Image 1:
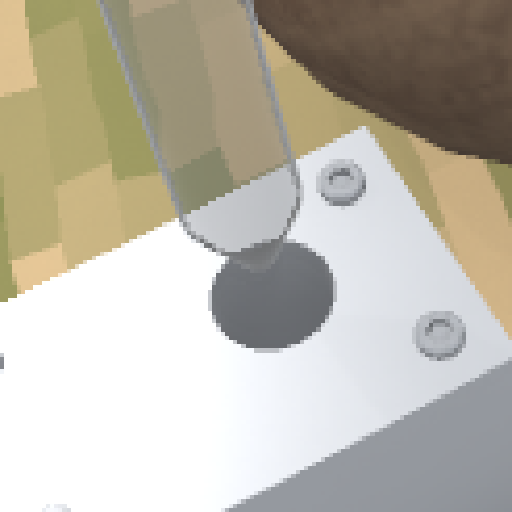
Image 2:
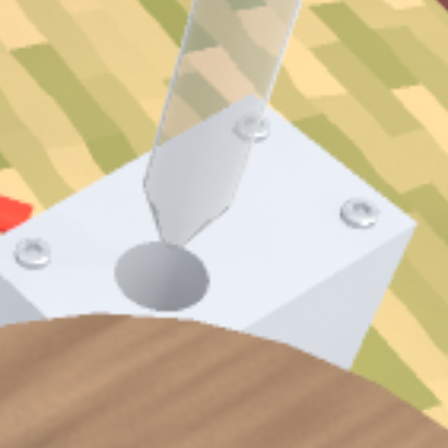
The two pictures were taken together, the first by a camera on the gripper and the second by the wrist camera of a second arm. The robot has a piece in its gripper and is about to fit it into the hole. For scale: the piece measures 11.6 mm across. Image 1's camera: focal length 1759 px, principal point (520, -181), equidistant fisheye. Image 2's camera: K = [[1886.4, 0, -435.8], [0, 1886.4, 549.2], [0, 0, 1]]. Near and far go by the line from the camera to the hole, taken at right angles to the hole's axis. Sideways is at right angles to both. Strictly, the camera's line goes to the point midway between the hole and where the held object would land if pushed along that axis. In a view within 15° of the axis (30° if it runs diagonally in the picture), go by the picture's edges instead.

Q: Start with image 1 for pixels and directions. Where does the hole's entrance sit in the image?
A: (272, 294)

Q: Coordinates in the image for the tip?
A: (259, 258)

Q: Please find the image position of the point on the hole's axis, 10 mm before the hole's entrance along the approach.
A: (253, 240)

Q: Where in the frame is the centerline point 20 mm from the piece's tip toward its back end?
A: (218, 135)

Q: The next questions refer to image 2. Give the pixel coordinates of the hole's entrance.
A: (161, 276)

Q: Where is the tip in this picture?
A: (172, 242)

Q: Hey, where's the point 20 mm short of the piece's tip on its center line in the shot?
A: (206, 132)

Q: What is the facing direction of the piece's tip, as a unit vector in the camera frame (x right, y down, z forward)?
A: [0.06, 0.54, 0.84]

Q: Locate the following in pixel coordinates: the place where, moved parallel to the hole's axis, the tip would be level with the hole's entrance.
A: (161, 276)

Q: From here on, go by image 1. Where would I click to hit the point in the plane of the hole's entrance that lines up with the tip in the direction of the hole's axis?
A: (272, 294)

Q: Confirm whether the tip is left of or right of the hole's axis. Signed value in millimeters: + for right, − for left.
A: -0.1
